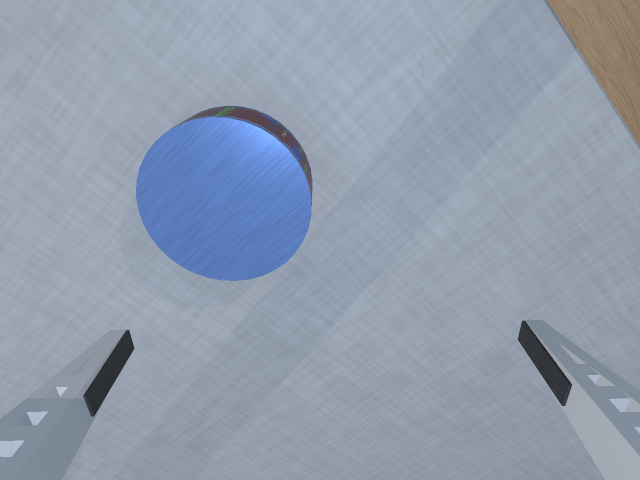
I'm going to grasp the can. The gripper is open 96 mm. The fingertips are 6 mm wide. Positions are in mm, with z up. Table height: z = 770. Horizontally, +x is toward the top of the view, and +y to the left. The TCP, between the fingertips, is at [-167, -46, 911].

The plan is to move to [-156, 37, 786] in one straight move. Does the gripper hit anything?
Yes
